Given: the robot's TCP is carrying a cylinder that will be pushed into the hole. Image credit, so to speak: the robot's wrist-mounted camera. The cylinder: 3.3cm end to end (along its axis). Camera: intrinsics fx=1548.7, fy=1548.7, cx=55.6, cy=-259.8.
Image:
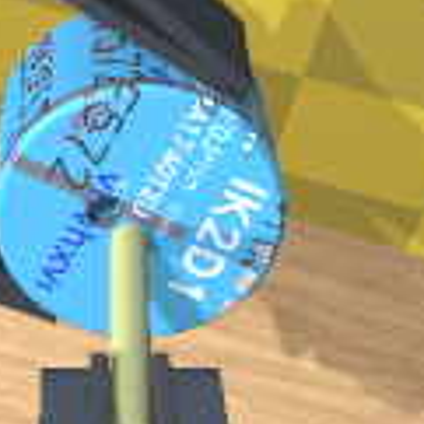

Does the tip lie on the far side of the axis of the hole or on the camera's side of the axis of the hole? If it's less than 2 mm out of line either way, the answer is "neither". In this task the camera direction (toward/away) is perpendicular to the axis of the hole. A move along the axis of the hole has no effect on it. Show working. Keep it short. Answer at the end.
Tip at (129, 238), hole at (105, 213)
Gap along the axis ≈ 1.1 mm
Pushed straight in, it lands at (128, 233)
Its miss has a component of 21.2 px away from the camera
Scale that way ≈ 7.21 px/mm
Offset = 21.2 / 7.21 = 2.9 mm
=> far side
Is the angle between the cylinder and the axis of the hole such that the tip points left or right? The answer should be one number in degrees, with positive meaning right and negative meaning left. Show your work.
Tip at (129, 238)
30 mm back along its center line: (130, 419)
If it were straight, that would be at (142, 419)
The difference has a component of 12.0 px left
At about 9.94 px/mm, that's 12.0 / 9.94 = 1.2 mm
Its tail end leans asin(1.2 / 30) = 2° that way, so its tip points right
=> 2
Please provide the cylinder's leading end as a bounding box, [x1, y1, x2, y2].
[111, 223, 147, 254]
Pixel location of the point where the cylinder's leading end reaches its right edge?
(147, 238)
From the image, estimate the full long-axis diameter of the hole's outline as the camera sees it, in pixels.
39 px
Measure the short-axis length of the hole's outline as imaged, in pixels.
33 px
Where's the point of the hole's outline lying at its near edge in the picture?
(104, 196)
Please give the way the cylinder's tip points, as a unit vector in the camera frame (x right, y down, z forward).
[0.04, -0.30, 0.95]
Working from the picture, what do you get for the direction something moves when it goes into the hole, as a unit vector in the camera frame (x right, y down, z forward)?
[0.00, -0.30, 0.95]
